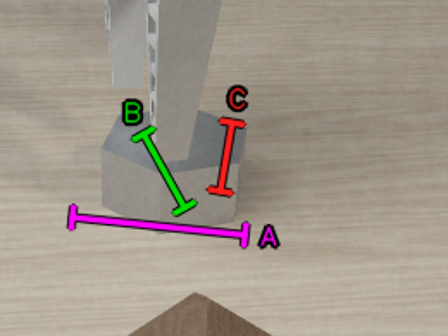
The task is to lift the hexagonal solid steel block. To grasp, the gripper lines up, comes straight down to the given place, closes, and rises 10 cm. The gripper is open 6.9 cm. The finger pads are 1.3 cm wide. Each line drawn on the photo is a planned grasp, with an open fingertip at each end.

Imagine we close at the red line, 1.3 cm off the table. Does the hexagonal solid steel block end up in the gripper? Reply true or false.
false
